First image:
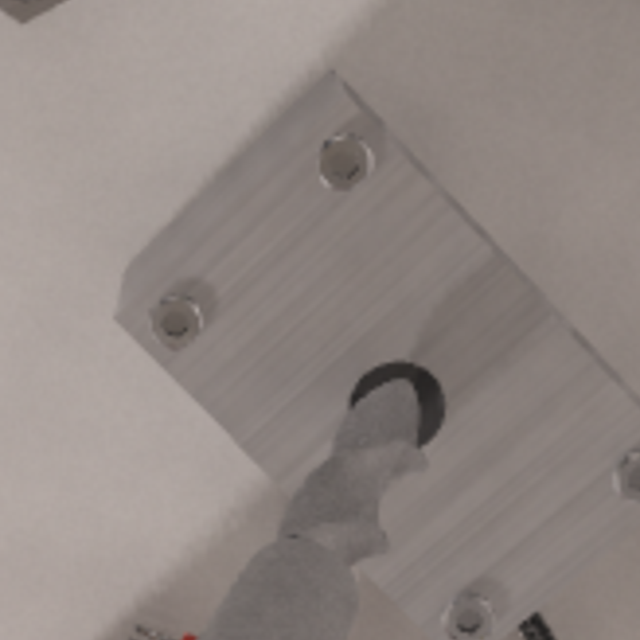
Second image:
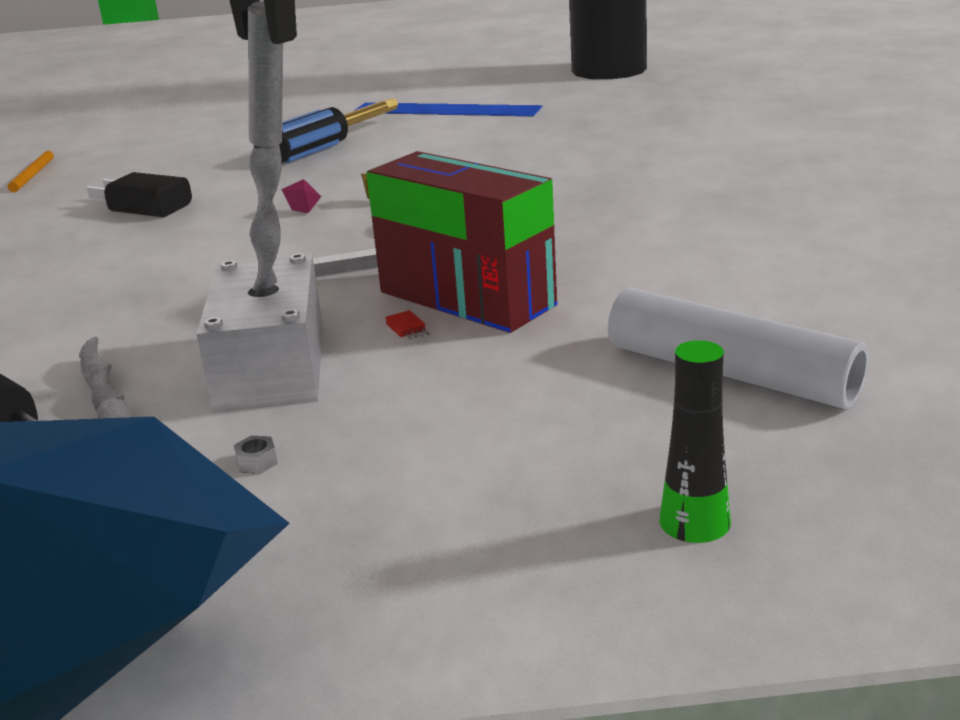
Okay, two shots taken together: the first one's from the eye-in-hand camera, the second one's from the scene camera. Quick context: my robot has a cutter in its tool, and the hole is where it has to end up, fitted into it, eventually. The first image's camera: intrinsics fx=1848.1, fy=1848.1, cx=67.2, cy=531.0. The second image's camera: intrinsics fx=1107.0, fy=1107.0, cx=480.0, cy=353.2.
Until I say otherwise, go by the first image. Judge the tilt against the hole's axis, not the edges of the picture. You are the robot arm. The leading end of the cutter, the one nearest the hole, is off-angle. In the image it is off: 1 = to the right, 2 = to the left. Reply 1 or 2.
1
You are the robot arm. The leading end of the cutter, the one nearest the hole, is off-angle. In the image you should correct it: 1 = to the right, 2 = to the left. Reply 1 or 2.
2
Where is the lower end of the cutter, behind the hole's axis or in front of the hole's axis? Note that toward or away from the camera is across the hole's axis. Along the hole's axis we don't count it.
behind
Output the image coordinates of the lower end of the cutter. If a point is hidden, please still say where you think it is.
(398, 422)
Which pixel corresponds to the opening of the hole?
(397, 408)
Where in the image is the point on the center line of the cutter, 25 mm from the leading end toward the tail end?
(363, 483)
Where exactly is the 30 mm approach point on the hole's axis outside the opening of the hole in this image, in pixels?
(420, 483)
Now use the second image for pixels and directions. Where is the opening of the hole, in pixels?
(263, 290)
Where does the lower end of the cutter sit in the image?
(264, 284)
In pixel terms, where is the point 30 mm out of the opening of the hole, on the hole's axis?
(250, 216)
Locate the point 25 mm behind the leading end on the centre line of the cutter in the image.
(265, 227)
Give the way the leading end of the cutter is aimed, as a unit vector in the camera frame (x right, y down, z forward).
[-0.12, 0.80, 0.58]
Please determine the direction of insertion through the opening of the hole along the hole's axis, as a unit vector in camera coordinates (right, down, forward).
[0.07, 0.88, 0.46]
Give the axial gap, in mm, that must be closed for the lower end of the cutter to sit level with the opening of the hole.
2.0 mm
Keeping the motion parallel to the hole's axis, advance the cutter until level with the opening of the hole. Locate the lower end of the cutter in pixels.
(265, 289)
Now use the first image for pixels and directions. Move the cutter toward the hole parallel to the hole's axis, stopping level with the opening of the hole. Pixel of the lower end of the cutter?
(396, 417)
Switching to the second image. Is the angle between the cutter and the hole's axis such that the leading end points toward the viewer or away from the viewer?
away
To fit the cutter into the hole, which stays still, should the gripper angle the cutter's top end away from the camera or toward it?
Angle the top end 11 degrees away from the camera.
